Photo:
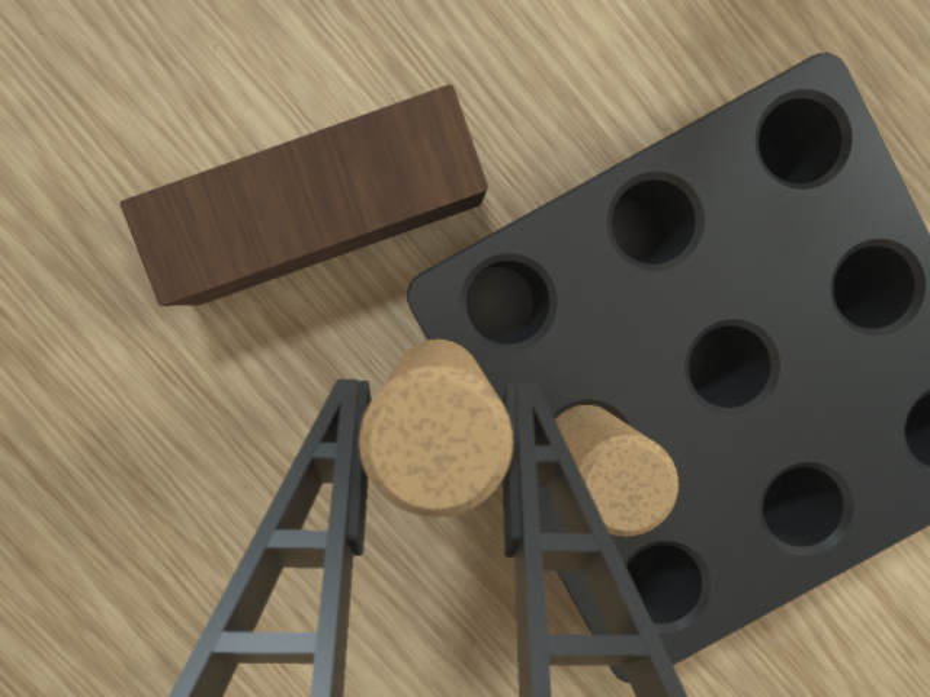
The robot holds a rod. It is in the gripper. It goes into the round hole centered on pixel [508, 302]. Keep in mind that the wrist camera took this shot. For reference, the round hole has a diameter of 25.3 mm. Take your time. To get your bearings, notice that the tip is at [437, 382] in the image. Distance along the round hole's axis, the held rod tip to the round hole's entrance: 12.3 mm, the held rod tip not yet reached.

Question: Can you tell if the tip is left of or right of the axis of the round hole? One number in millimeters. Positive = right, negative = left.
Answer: -21

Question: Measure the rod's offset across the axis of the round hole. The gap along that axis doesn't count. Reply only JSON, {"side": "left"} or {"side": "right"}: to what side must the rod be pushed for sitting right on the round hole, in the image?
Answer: {"side": "right"}

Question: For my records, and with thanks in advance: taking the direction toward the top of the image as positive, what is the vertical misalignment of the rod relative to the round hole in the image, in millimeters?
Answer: -22 mm

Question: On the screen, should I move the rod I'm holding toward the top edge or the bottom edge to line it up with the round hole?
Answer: top
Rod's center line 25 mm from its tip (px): [437, 394]
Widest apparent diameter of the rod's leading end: 73 px
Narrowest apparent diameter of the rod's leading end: 72 px
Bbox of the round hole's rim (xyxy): [466, 260, 550, 344]
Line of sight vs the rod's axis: 7 degrees
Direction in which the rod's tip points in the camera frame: [-0.02, -0.06, 1.00]
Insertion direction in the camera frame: [-0.02, -0.06, 1.00]
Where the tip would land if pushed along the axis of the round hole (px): [437, 377]
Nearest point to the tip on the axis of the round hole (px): [513, 302]
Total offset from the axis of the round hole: 31 mm
